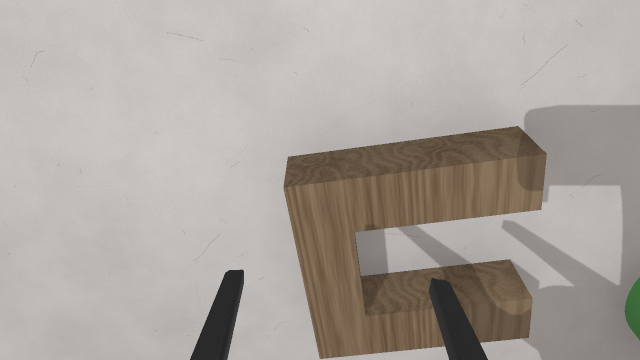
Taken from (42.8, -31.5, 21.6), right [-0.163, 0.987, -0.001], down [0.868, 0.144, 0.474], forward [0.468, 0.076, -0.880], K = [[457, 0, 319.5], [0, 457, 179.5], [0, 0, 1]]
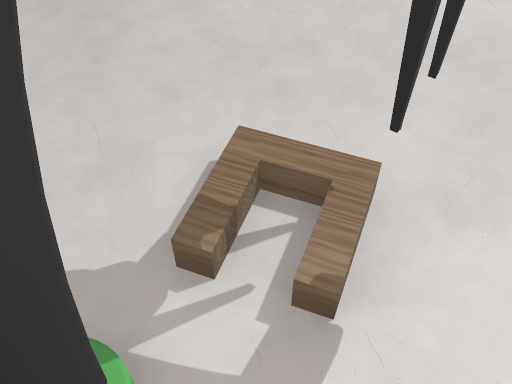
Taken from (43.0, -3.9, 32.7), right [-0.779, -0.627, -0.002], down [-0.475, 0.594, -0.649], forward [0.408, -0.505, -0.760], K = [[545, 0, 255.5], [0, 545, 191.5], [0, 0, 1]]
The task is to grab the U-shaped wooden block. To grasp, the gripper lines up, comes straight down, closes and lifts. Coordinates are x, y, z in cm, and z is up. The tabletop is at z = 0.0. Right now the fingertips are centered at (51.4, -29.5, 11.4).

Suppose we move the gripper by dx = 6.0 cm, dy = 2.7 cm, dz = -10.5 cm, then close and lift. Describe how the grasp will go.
A finger hits the U-shaped wooden block on the way in.

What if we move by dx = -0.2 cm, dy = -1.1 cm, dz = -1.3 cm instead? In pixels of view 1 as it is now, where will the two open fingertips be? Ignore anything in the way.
(215, 237) and (388, 245)

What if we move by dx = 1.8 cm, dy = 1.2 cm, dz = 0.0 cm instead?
(278, 324) and (452, 332)
